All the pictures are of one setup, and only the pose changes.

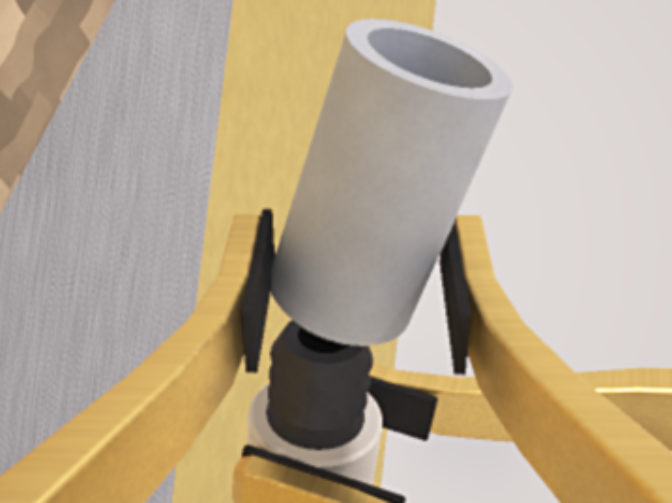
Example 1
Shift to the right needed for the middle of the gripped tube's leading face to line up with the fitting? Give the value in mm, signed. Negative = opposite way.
-1.8
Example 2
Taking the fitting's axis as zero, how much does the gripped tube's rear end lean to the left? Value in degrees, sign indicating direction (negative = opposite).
-11.6

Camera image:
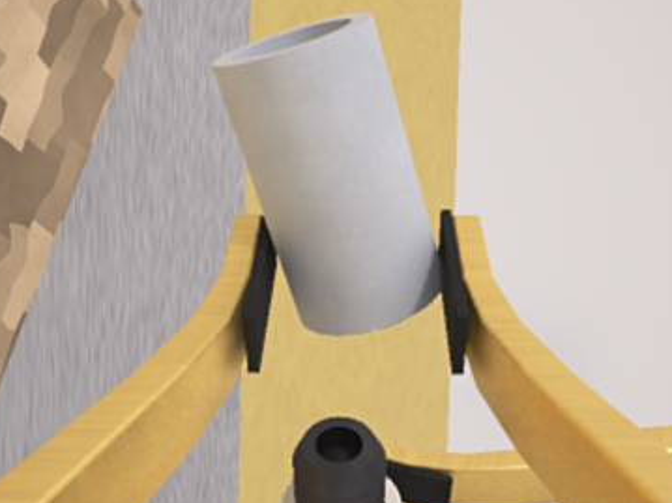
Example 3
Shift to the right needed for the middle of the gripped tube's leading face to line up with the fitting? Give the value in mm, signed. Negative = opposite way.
-5.5
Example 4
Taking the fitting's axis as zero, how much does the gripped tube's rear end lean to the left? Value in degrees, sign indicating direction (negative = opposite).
16.0

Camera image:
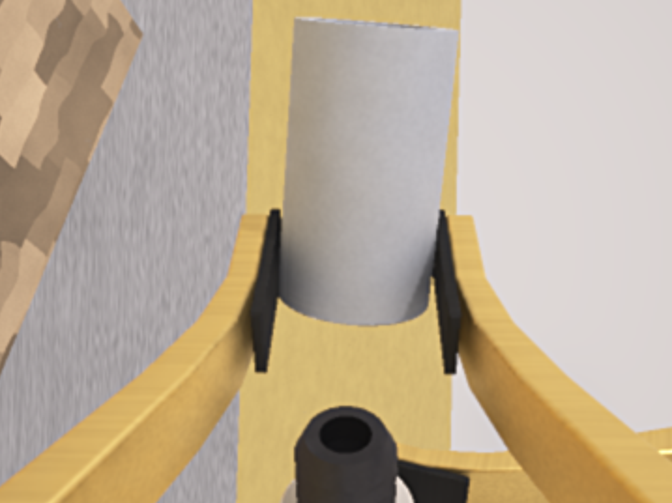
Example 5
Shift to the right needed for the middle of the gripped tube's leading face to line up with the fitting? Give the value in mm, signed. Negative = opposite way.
-1.3
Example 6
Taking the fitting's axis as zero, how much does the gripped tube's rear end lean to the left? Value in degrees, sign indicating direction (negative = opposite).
-4.9

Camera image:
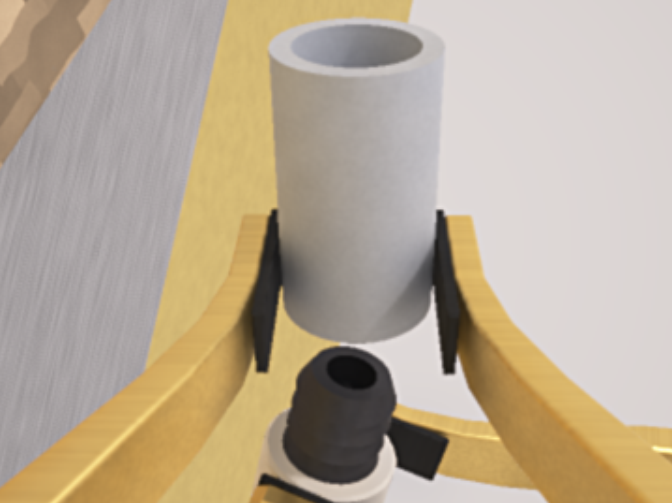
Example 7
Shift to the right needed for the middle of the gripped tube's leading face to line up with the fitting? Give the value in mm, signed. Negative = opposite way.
2.3
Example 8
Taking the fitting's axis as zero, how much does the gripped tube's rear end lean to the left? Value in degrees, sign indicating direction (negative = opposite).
12.3

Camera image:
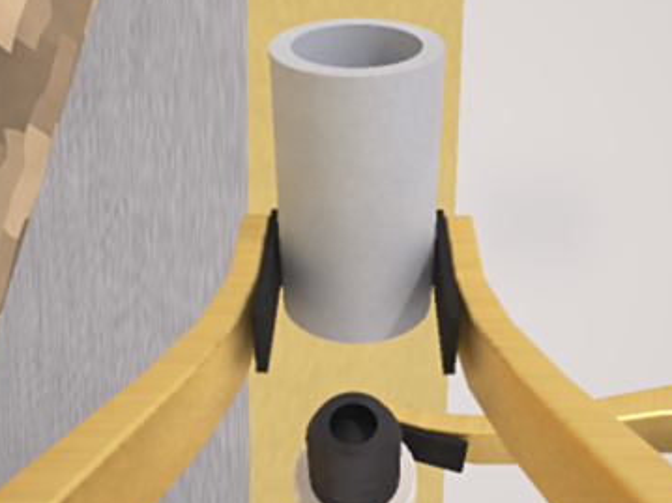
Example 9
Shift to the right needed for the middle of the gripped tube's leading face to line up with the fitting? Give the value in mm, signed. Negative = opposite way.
-1.0
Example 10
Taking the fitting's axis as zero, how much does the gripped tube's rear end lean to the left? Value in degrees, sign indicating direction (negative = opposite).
-0.8

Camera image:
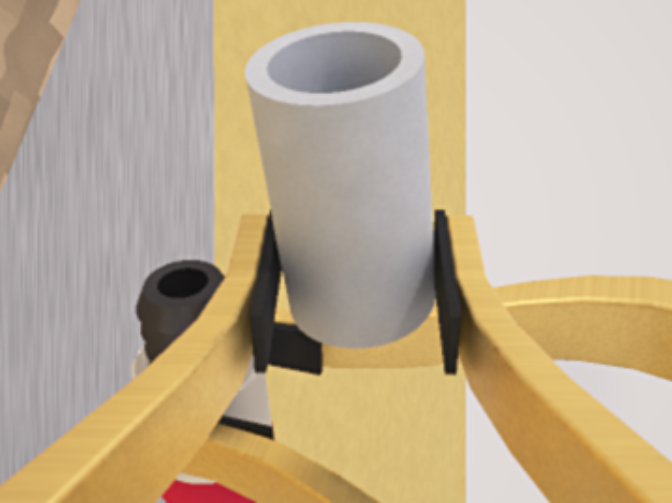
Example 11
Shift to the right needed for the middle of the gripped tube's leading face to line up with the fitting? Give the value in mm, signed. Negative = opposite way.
-28.1
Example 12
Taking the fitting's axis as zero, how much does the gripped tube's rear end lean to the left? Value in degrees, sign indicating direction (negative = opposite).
3.8

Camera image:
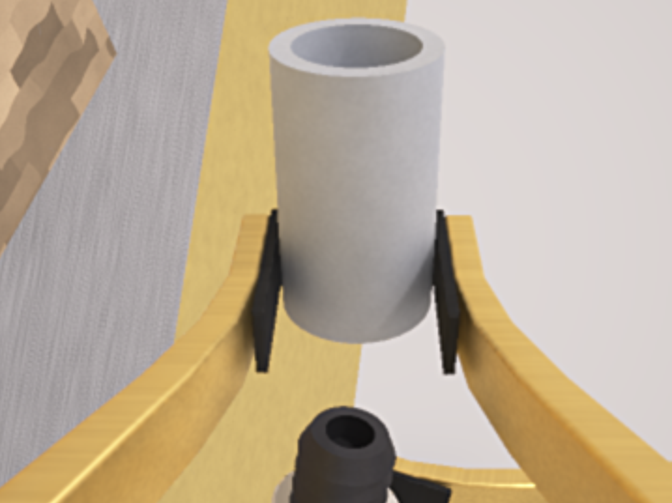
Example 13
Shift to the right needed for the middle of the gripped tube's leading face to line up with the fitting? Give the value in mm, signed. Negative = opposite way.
2.7
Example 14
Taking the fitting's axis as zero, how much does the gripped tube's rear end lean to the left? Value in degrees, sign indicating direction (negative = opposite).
8.0

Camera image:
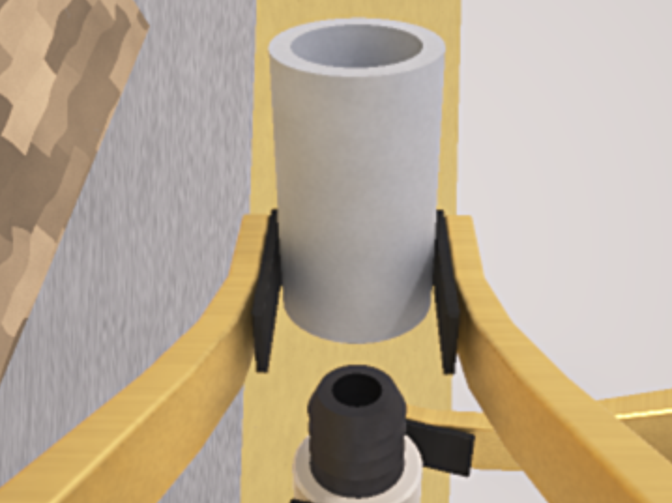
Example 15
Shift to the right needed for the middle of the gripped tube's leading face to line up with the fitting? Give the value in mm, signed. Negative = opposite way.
0.0
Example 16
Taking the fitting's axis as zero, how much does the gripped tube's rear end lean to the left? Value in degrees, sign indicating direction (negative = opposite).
0.0
